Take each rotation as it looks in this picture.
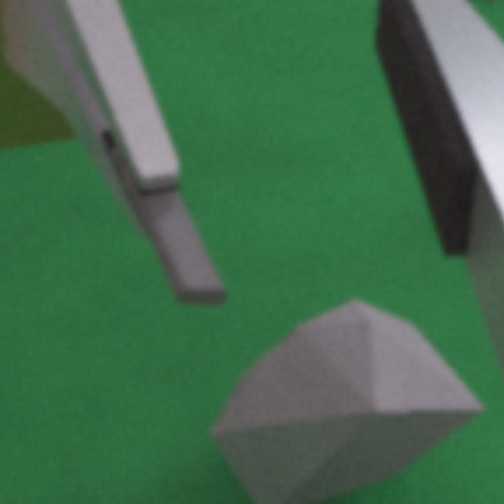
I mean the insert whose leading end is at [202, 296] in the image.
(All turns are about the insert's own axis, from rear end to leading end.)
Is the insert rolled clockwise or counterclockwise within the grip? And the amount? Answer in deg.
13.1 deg clockwise
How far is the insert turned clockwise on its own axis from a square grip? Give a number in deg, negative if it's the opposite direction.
13.1
